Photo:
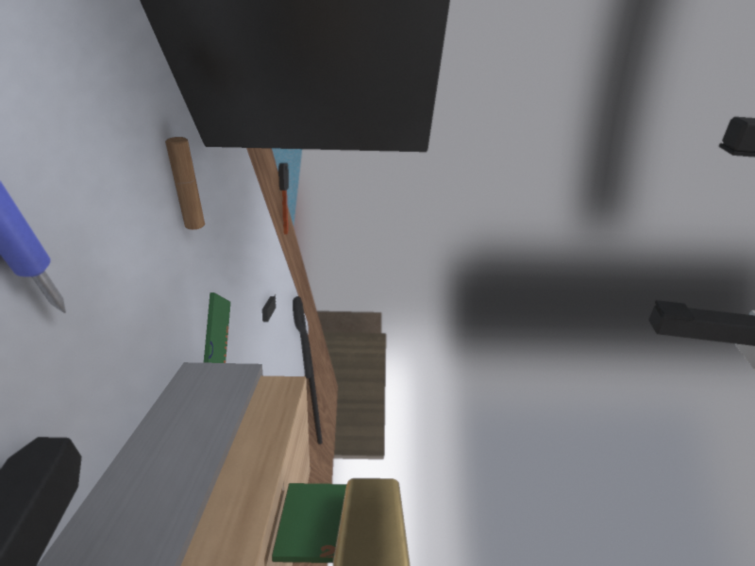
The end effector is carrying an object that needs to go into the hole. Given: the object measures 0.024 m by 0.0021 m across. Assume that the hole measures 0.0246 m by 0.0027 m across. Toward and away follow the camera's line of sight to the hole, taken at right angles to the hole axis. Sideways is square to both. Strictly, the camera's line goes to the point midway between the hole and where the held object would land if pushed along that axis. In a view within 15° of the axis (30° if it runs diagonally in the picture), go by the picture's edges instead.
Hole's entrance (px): x=275, y=522
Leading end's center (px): x=280, y=519
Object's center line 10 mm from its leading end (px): x=317, y=520
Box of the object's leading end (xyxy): [271, 482, 289, 562]
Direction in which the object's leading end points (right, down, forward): [-1.00, -0.02, -0.01]
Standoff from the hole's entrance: 1 mm
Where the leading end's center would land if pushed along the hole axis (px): x=276, y=519
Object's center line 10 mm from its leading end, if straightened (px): x=317, y=520

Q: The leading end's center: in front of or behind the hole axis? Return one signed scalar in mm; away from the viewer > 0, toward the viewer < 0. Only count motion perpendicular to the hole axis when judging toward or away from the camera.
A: +1

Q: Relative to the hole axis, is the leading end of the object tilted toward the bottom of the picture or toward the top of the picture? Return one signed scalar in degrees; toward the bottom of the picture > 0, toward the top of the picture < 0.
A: 0

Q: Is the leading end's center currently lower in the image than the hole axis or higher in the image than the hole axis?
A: Higher

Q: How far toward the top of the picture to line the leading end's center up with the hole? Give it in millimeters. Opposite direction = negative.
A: -1
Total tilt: 0 deg
